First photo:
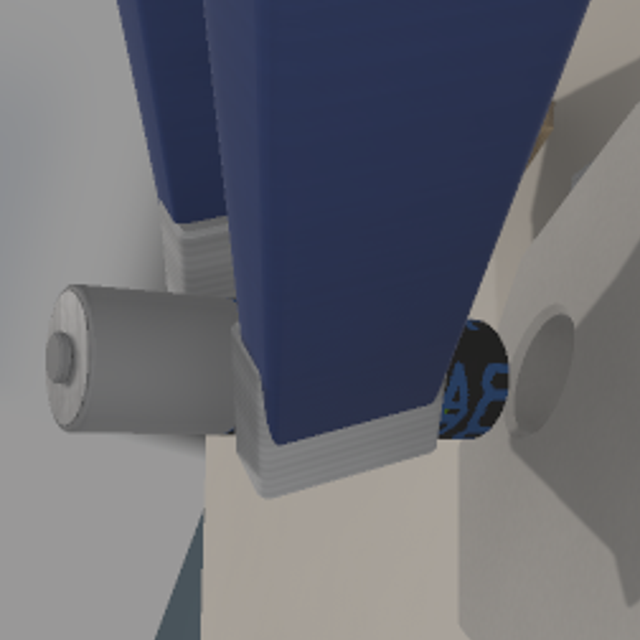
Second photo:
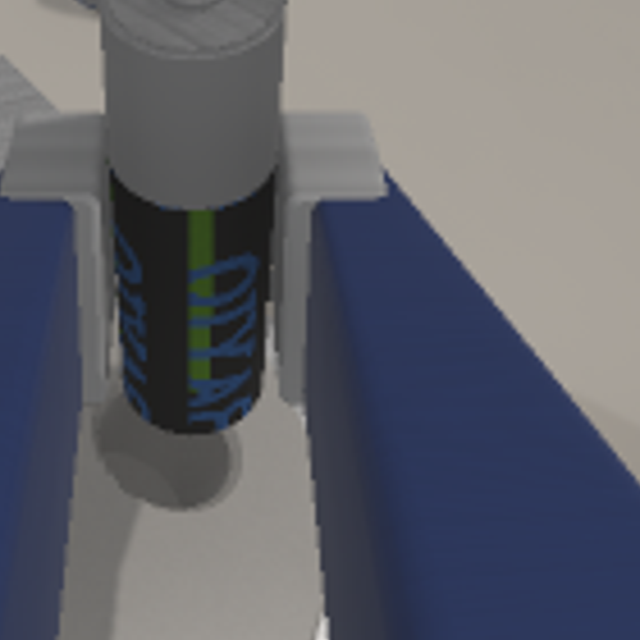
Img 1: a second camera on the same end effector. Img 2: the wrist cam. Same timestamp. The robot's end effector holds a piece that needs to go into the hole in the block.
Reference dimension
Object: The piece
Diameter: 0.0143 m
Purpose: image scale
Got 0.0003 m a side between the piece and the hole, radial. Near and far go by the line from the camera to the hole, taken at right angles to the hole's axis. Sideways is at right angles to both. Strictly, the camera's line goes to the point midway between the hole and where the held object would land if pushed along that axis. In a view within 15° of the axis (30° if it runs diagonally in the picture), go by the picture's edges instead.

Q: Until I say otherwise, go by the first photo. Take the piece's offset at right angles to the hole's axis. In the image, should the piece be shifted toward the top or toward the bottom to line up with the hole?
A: Toward the top
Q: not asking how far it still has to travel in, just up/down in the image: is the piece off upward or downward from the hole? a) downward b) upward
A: a
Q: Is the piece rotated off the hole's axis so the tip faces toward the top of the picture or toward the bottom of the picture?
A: Up
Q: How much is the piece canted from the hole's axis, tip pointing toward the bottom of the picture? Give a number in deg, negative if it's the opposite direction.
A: -10
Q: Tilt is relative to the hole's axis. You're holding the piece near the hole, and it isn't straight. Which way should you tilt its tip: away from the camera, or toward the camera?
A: toward
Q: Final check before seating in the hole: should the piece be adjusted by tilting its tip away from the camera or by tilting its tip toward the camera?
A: It should be adjusted by tilting its tip 19° toward the camera.
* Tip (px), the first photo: (471, 379)
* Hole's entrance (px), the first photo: (536, 372)
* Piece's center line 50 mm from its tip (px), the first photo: (65, 358)
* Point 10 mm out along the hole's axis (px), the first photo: (460, 349)
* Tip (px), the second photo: (192, 378)
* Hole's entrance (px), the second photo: (168, 441)
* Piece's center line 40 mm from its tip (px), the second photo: (192, 89)
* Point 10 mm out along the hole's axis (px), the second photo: (204, 390)
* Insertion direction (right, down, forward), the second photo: [-0.37, 0.64, 0.68]
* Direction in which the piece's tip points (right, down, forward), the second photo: [0.00, 0.68, 0.73]
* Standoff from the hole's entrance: 6.9 mm
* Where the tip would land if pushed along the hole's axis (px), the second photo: (168, 414)
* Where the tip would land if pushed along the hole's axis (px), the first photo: (523, 394)
